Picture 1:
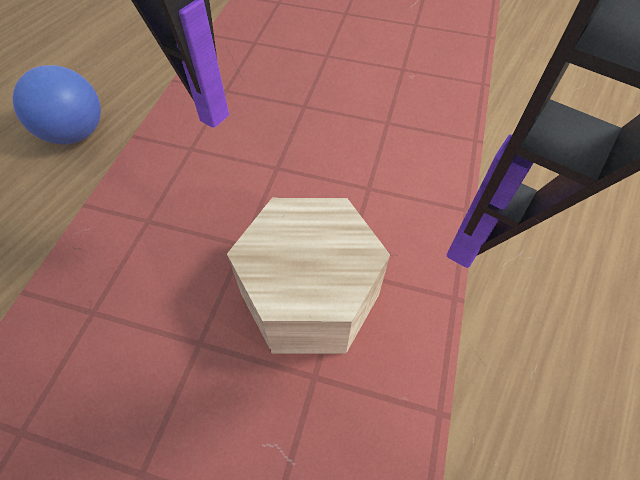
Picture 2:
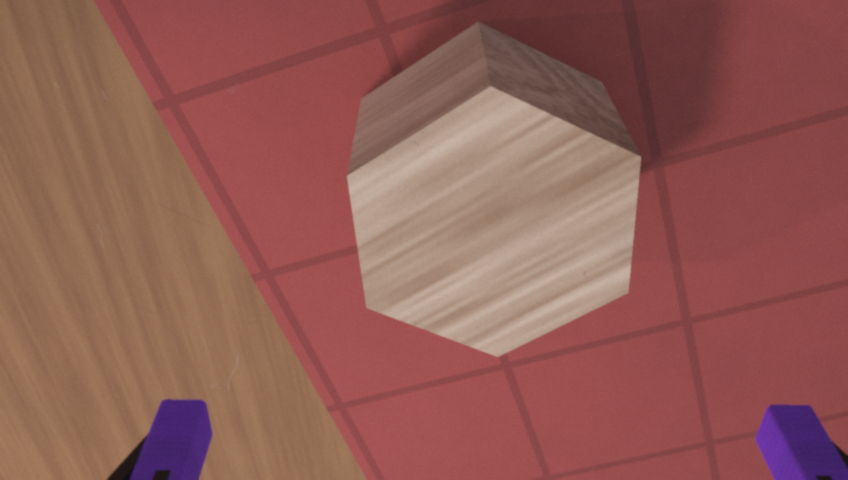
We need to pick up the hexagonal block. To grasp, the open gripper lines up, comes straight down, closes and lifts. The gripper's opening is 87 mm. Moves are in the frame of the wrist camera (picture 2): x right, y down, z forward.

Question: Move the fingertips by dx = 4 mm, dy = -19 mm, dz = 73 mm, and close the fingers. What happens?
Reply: It slips out as the fingers close.

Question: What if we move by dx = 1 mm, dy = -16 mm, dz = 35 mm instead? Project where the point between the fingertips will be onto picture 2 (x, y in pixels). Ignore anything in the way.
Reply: (477, 300)

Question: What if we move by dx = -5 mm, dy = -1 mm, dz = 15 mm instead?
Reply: (450, 394)
